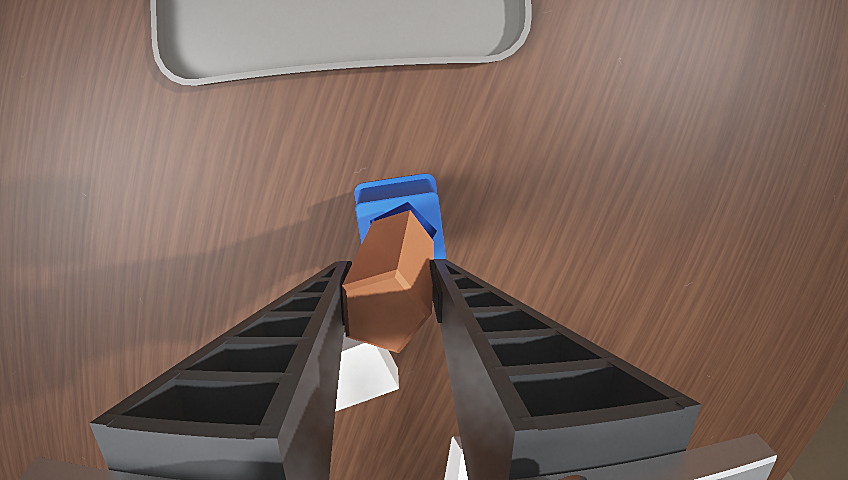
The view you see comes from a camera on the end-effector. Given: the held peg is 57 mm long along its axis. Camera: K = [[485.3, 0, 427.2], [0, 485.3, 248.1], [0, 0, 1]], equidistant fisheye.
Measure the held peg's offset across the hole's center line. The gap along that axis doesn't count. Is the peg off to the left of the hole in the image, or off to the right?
It's off to the left.
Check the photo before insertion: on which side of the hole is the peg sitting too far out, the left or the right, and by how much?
The left, 0.7 mm
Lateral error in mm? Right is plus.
-0.7 mm
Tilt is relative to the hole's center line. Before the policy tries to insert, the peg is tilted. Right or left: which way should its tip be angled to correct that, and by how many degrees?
Left, 6 degrees
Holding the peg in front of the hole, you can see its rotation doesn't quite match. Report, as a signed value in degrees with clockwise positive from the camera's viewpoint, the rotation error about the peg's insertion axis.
+8 degrees
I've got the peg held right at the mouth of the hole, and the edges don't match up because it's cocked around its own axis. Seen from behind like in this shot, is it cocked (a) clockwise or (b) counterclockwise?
a
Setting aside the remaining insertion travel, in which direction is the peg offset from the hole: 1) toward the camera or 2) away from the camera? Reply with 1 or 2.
1
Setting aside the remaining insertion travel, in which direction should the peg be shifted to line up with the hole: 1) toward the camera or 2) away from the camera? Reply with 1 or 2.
2
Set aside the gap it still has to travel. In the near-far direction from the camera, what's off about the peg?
It's too near the camera.
